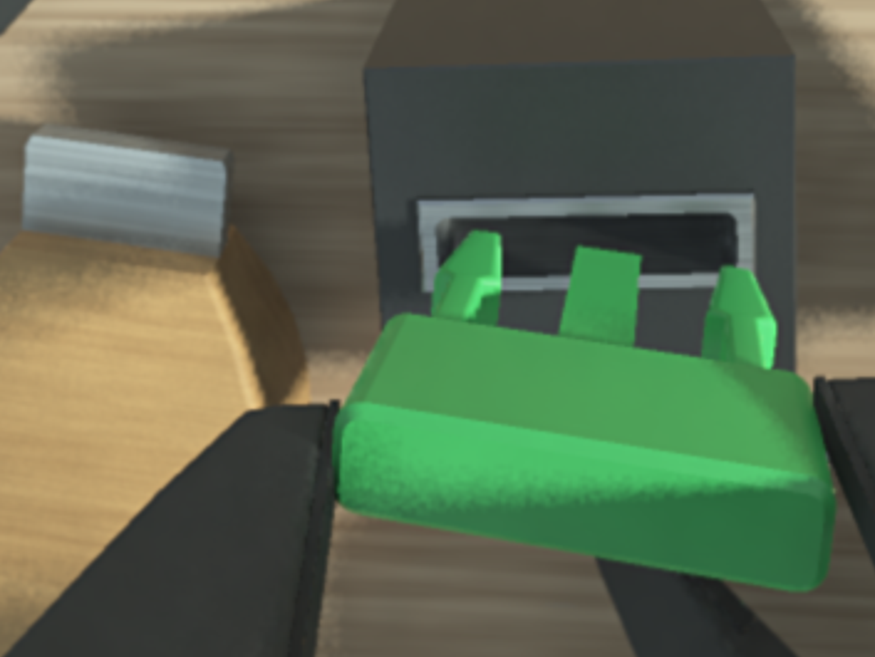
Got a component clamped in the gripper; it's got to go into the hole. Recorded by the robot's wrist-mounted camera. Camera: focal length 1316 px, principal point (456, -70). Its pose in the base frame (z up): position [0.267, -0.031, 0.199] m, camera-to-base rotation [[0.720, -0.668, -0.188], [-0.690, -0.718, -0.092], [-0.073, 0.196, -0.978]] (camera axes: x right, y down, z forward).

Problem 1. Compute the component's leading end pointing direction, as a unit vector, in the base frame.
[0.01, -0.13, -0.99]

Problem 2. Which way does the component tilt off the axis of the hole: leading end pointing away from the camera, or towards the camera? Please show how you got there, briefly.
If it were straight, the component would be seen about 26° from end-on
It's seen about 21° from end-on
Its rear end leans 26 - 21 = 5° towards the camera, so its leading end points away from the camera
So: Away

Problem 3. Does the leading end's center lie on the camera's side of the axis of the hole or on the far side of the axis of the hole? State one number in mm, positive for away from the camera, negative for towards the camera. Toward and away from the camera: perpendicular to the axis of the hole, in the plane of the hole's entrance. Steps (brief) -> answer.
Leading end at (606, 277), hole at (585, 245)
Gap along the axis ≈ 12.8 mm
Pushed straight in, it lands at (602, 230)
Its miss has a component of 14.4 px towards the camera
Scale that way ≈ 7.55 px/mm
Offset = 14.4 / 7.55 = 1.9 mm
So: -1.9

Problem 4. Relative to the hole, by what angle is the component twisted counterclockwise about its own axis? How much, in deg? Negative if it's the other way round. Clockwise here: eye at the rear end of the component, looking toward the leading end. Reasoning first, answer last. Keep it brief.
Across its leading end, its midline runs from (467, 257) to (749, 298)
Matched to the hole, that would run from (467, 274) to (750, 280)
So it's rolled about 7° clockwise
So: -7

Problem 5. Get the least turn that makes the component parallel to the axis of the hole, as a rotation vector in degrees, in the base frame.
[7, 0, 0]

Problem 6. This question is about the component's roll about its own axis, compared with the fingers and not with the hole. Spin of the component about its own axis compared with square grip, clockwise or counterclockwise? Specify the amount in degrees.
8° clockwise

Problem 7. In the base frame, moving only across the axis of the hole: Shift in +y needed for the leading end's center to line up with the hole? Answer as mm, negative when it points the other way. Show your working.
Move right ≈ -2.2 mm, along [0.78, -0.63, 0.00]
Move away from the camera ≈ 1.9 mm, along [-0.63, -0.78, 0.00]
y: -2.2 × -0.63 + 1.9 × -0.78 = -0.1 mm
So: -0.1
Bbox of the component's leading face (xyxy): [465, 229, 752, 326]
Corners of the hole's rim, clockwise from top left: (434, 217), (737, 211), (738, 273), (438, 278)
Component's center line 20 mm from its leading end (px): (595, 351)
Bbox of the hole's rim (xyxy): [434, 211, 738, 278]
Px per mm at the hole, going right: 8.1
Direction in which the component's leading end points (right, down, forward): [0.16, -0.11, 0.98]
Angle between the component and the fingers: 13°
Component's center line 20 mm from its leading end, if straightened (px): (613, 368)
